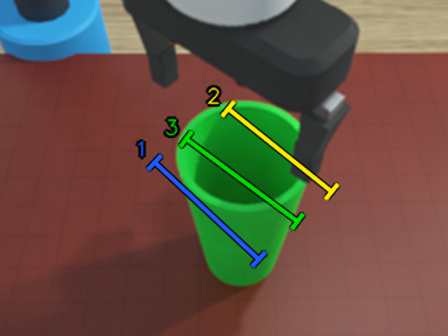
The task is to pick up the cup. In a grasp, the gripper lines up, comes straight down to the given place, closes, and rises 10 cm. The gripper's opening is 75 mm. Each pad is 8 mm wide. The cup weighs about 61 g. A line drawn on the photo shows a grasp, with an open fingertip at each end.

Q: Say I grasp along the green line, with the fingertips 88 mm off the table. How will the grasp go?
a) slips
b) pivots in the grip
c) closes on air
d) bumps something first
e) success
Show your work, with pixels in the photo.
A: Open fingertips: (186, 138) and (297, 221)
Way in: clear.
The fingers overlap it by 22 mm from their tips.
Width at the pads: 63 mm
Once gripped, the pads press on it about 5° from head-on.
Weight: about 61 g
Center of mass: (242, 211), 3 mm horizontally from the middle of where it's gripped
The pads can hold that.
Answer: e
